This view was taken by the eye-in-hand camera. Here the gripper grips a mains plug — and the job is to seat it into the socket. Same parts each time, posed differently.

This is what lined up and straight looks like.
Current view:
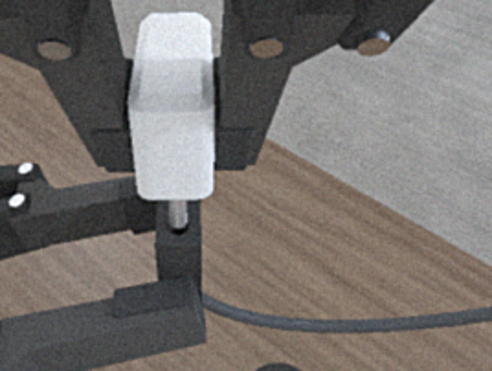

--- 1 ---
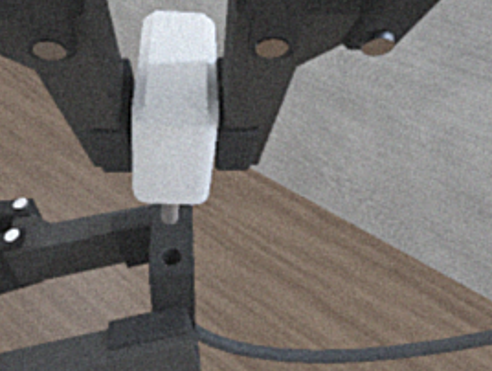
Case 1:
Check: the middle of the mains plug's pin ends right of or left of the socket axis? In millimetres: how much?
0 mm

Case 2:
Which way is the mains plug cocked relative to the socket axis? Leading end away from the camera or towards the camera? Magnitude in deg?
away, 10°

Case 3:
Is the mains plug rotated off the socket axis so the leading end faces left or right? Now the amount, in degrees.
left, 4°

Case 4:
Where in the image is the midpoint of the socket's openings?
(172,229)

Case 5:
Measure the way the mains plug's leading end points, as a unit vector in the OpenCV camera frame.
[-0.07, 0.73, 0.68]

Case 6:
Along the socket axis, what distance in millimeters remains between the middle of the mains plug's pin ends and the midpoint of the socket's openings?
11 mm

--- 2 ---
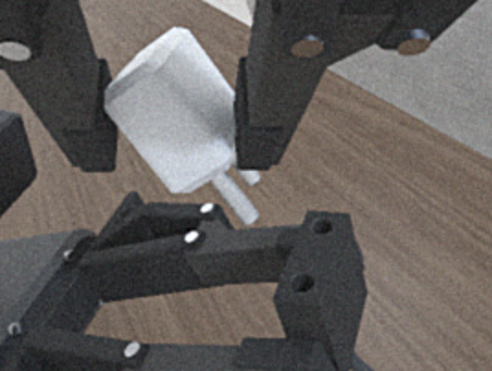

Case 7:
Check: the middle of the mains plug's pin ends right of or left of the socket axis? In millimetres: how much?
left, 10 mm

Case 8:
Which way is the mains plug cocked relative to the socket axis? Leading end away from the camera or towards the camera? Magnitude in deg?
towards, 12°

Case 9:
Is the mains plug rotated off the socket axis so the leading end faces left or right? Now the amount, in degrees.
right, 18°

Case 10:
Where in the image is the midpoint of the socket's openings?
(312,252)

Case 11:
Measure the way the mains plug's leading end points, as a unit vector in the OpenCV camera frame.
[0.59, 0.78, 0.21]

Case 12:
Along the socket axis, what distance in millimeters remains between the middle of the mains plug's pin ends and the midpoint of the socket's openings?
16 mm

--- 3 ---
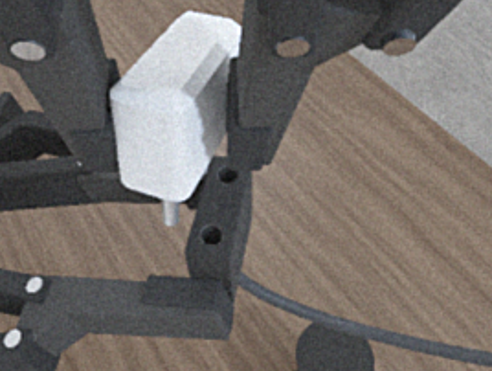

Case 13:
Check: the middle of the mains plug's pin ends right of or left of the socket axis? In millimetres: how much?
left, 9 mm

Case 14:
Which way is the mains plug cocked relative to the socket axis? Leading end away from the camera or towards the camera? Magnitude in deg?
towards, 10°

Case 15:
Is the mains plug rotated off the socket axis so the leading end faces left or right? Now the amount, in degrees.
left, 5°

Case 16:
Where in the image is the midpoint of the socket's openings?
(220,203)

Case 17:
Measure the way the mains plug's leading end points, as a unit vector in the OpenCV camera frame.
[0.00, 0.79, 0.61]

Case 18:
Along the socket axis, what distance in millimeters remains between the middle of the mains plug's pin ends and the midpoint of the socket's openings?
2 mm

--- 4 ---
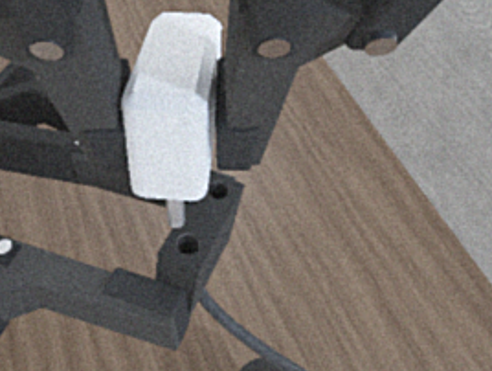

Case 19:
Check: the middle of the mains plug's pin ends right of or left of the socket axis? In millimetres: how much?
left, 7 mm

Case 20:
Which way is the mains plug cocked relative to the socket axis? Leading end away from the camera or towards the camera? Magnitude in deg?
towards, 9°

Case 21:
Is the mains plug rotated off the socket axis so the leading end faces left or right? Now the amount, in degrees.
right, 7°

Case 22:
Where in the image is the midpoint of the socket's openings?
(203,215)

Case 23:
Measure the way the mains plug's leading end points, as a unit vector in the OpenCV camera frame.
[0.00, 0.79, 0.61]

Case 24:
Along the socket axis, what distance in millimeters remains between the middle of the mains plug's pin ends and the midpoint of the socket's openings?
4 mm

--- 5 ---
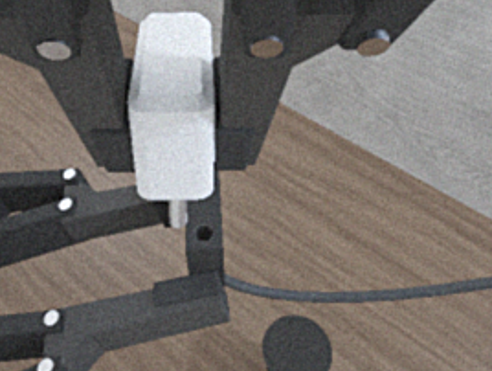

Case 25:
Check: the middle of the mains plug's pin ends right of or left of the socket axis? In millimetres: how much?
left, 7 mm

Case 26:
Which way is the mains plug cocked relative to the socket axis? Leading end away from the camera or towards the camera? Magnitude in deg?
towards, 6°

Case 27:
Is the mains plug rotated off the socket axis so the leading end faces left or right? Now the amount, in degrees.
left, 3°

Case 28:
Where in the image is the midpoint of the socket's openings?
(203,207)

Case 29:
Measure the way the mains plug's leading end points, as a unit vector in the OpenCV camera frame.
[0.00, 0.79, 0.61]

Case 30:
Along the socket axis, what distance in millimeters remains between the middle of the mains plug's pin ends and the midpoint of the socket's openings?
27 mm

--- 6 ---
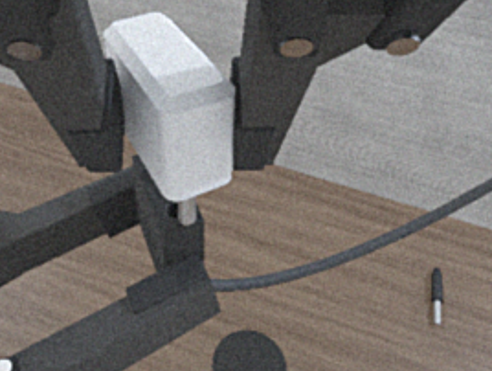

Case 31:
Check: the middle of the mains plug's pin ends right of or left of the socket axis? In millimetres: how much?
right, 2 mm

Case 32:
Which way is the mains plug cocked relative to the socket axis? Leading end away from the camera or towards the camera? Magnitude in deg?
0°

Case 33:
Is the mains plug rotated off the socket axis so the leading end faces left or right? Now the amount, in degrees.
0°

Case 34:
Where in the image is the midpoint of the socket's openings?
(165,185)

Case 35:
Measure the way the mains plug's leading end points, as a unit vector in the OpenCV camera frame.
[0.00, 0.79, 0.61]

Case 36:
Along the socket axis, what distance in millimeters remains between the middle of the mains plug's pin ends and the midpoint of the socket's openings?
2 mm

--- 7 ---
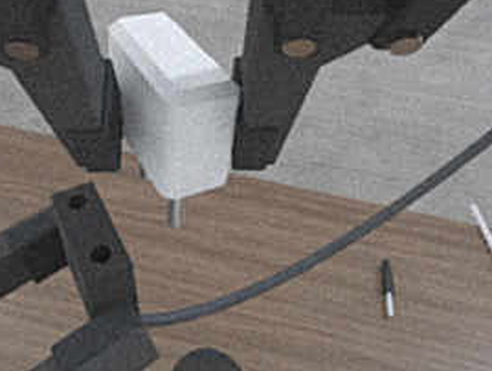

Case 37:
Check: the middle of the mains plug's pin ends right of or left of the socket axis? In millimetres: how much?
right, 19 mm

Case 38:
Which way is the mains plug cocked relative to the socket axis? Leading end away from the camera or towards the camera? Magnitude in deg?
towards, 2°

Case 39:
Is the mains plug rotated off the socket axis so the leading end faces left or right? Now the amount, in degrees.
left, 6°

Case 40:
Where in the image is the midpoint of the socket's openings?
(88,225)

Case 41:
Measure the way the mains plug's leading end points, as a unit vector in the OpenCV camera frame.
[-0.09, 0.82, 0.56]

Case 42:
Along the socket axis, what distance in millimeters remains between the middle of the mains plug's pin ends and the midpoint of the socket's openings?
0 mm
